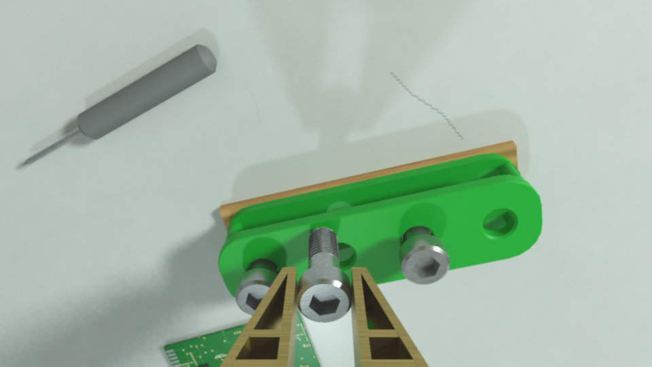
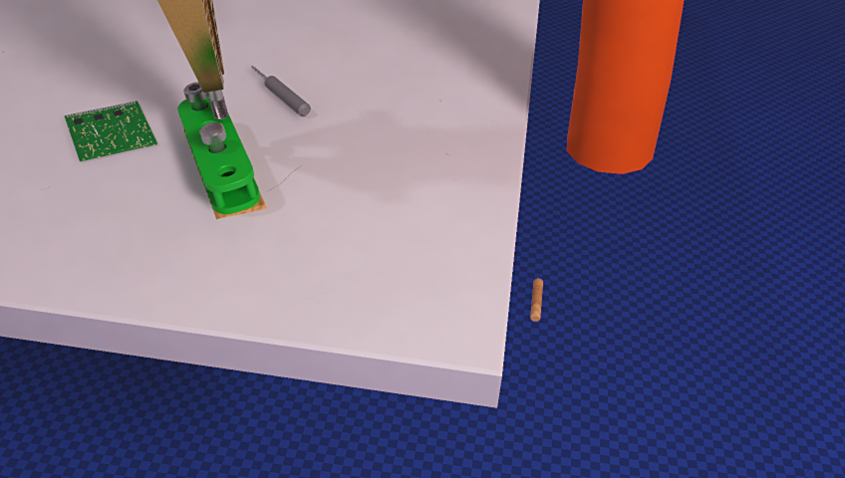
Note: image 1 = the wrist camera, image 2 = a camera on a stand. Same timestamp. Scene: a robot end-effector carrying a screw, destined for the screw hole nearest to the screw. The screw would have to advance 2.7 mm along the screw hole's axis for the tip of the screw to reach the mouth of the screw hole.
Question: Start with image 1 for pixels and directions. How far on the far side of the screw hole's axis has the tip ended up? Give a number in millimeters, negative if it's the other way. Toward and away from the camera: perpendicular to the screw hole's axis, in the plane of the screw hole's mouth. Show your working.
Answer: Image 1: tip at (323, 239), screw hole at (339, 257)
Image 2: tip at (221, 115), screw hole at (208, 125)
Let g be the gap along the axis, d the offset away from image 1's camera, and s the offset to the right in image 1
s ≈ -5.4 mm
In image 1 it looks -6.3 mm out along the axis: 0.58 g + 0.81 d + 0.02 s = -6.3
In image 2 it looks 4.3 mm out along the axis: 0.85 g + 0.09 d - 0.53 s = 4.3
Solving: g = 2.7 mm, d = -9.6 mm
So: -9.6

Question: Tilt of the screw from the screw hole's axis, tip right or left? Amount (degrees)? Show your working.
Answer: Tip at (323, 239)
30 mm back along its center line: (324, 296)
If it were straight, that would be at (323, 298)
The difference has a component of 1.1 px right
At about 3.55 px/mm, that's 1.1 / 3.55 = 0.3 mm
Its rear end leans asin(0.3 / 30) = 1° that way, so its tip points left
So: Left, 1°
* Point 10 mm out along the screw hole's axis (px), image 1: (340, 274)
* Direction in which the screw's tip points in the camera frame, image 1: [-0.01, -0.45, 0.90]
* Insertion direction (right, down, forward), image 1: [0.00, -0.46, 0.89]
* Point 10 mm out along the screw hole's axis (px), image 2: (204, 113)
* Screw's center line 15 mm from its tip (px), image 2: (216, 97)
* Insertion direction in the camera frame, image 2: [0.08, 0.73, 0.68]
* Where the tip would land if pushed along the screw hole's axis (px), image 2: (222, 119)
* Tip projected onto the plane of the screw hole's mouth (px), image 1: (323, 234)
